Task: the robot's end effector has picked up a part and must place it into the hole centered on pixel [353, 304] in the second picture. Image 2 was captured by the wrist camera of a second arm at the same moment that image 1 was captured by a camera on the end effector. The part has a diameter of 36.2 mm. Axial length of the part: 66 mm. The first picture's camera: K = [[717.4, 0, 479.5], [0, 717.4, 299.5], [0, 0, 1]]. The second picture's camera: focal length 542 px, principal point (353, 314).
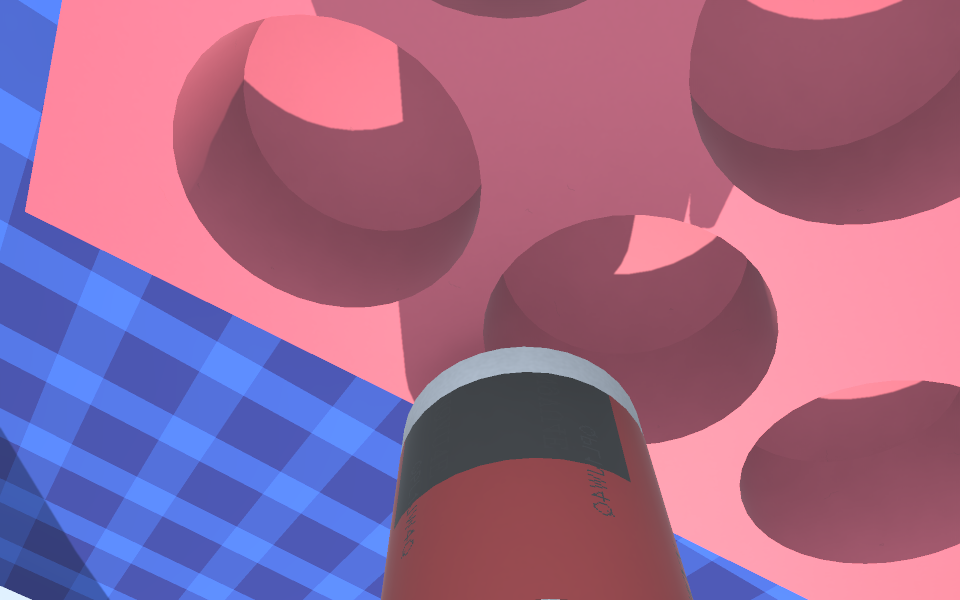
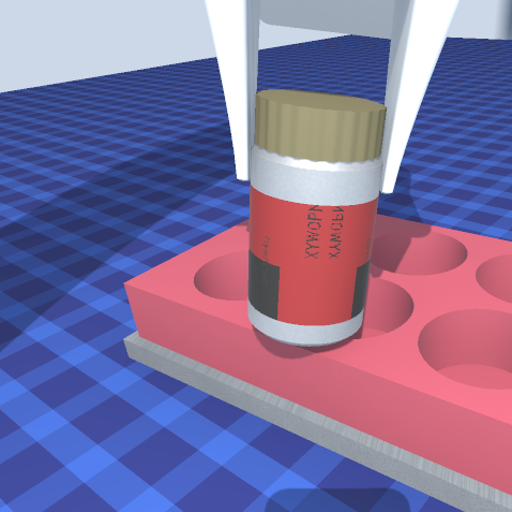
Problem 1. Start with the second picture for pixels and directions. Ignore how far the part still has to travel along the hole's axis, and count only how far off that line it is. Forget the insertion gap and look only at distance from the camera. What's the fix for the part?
Move it away from the camera.

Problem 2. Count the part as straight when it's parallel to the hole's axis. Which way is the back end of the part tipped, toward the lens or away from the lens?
Away from the lens

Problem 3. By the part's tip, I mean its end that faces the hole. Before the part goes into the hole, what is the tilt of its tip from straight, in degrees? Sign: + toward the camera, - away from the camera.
+4°

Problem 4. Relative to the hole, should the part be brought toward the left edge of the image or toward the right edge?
It should be brought toward the right edge.

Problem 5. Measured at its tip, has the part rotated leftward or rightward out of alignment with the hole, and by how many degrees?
Leftward, 8°

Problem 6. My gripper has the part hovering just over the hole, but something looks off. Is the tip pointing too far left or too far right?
Too far left.
